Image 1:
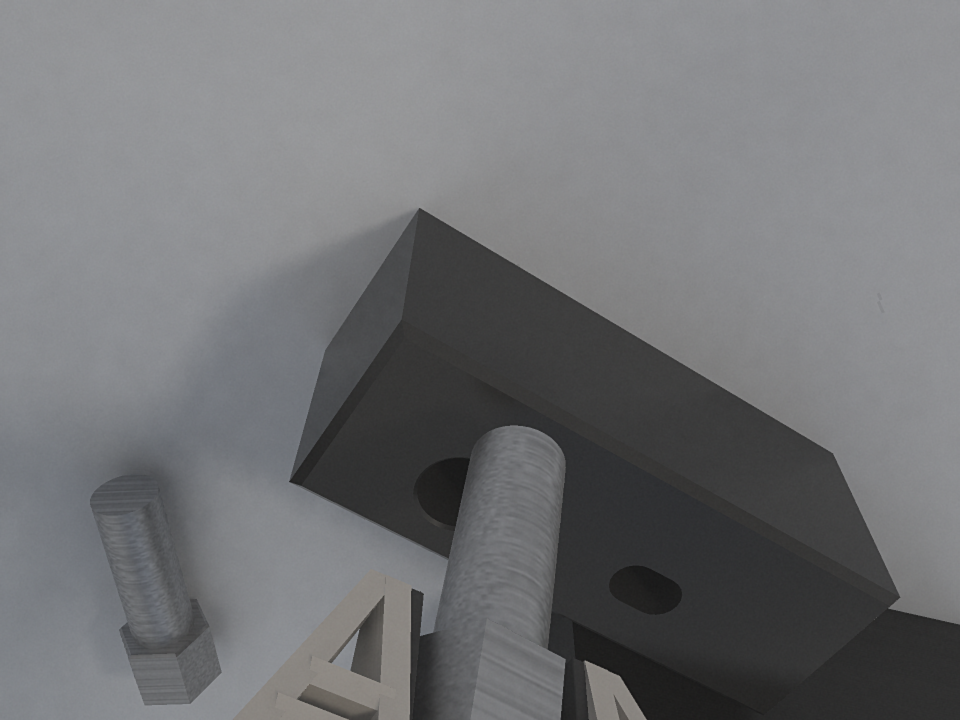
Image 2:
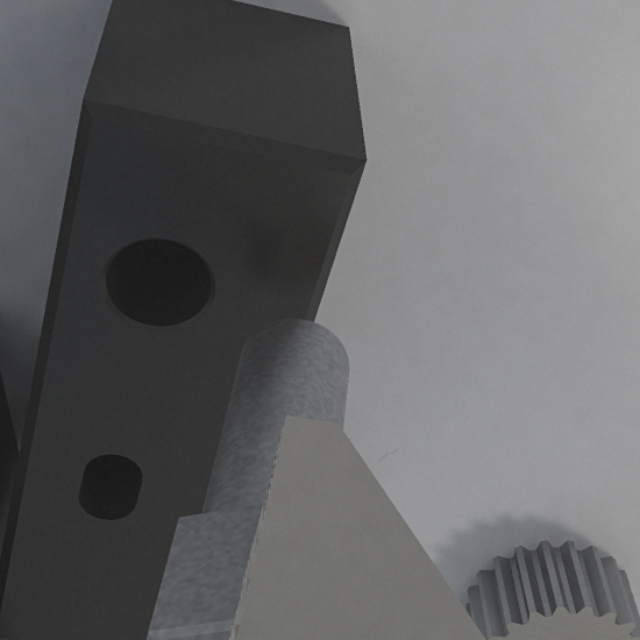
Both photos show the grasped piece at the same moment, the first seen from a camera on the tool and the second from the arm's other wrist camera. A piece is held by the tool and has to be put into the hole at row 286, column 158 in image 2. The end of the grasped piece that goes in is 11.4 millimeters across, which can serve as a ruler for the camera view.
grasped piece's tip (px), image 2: [294, 365]
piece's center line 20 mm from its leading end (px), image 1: [498, 588]
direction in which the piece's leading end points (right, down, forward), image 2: [0.12, -0.45, 0.89]
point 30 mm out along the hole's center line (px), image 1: [452, 665]
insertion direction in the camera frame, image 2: [0.00, -0.53, 0.85]
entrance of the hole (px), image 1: [460, 495]
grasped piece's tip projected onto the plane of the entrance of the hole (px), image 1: [516, 413]

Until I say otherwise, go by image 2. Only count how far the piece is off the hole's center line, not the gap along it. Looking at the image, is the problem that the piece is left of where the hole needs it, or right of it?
It's right of it.

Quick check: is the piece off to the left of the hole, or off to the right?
It's off to the right.

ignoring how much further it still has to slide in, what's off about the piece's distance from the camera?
it's too far

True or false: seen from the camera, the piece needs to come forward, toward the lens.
True
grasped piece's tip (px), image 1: [518, 462]
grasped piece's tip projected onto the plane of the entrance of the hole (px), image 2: [293, 305]
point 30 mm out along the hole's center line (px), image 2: [131, 479]

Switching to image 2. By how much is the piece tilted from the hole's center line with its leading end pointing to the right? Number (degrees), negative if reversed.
7

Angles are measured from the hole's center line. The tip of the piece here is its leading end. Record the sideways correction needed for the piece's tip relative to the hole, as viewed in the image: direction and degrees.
Left, 7°

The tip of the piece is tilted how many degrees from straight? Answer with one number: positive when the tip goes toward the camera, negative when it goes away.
-5°

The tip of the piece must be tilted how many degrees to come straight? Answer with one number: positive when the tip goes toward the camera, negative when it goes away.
+5°

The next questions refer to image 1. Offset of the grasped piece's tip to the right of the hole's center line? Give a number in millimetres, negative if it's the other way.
7.3

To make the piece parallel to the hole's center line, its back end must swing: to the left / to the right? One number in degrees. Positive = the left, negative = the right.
-7

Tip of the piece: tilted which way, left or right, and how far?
7° to the right
